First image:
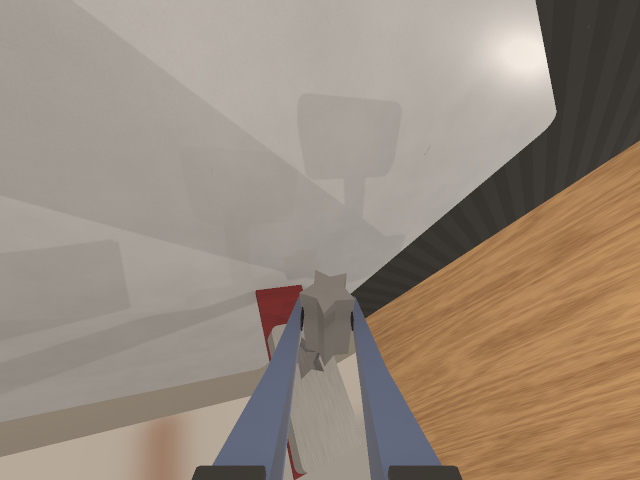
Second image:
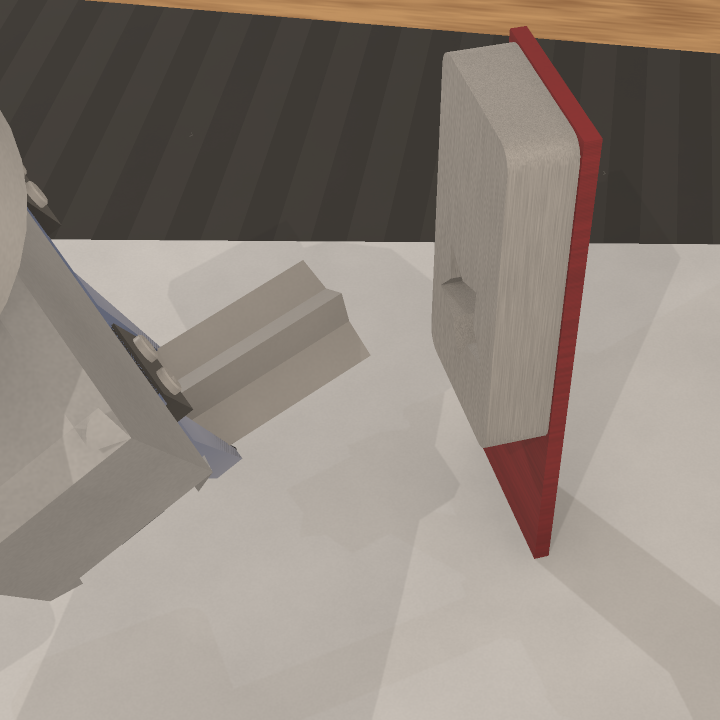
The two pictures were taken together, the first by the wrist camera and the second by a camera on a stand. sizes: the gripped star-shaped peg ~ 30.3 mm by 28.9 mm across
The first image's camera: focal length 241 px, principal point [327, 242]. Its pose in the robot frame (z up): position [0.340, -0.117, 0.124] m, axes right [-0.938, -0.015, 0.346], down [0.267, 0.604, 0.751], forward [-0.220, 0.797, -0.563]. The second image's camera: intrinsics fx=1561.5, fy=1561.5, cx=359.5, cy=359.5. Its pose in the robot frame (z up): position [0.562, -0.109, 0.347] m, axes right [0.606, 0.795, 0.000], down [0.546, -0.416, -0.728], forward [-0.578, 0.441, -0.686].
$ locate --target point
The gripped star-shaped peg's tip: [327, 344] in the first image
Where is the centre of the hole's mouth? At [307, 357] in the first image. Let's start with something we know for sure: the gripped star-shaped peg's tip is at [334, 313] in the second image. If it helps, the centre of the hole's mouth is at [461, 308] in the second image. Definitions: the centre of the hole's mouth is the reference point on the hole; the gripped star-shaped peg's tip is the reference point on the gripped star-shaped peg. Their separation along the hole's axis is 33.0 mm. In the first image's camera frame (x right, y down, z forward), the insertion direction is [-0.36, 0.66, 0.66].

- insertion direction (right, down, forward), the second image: [0.96, -0.18, 0.20]
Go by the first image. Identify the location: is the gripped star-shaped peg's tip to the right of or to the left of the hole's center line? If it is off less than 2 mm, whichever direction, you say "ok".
right
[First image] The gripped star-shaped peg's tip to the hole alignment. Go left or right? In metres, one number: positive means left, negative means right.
+0.005
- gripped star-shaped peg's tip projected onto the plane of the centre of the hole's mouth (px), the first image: [313, 359]
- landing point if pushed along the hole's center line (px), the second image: [456, 290]
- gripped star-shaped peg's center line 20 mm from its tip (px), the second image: [270, 353]
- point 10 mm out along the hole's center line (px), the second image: [424, 315]
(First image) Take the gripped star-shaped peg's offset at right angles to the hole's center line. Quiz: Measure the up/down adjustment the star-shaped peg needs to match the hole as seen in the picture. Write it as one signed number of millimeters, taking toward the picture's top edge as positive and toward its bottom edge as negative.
+1 mm
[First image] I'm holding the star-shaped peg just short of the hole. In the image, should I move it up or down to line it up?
up
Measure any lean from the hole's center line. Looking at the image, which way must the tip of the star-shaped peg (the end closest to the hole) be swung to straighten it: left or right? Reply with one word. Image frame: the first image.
left
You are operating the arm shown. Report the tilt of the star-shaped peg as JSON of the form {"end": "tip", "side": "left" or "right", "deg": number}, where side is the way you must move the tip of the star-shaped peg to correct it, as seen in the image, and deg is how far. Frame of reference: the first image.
{"end": "tip", "side": "left", "deg": 21}
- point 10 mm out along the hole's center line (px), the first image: [311, 352]
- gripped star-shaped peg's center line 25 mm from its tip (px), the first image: [327, 326]
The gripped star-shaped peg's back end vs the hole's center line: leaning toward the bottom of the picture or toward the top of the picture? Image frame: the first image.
up
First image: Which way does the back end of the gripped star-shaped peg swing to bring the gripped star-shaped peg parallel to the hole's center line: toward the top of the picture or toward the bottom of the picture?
down
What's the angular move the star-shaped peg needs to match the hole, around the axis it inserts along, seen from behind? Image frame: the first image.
6 degrees clockwise
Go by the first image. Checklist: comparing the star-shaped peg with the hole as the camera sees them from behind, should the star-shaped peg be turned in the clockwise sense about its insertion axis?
Yes
